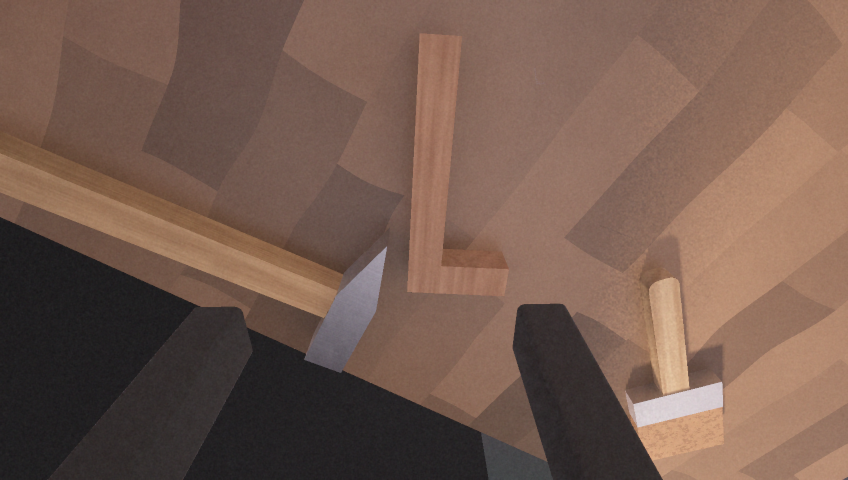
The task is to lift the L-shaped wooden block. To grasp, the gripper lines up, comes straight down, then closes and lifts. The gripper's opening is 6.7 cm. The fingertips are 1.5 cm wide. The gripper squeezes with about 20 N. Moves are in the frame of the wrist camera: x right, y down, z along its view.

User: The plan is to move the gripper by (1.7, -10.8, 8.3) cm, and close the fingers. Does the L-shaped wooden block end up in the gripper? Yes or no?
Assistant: Yes

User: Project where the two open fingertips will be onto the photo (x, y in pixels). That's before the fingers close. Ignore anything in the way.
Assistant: (365, 56) and (508, 56)

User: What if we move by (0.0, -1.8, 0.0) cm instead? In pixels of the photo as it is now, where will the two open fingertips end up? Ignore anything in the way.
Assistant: (249, 258) and (513, 256)
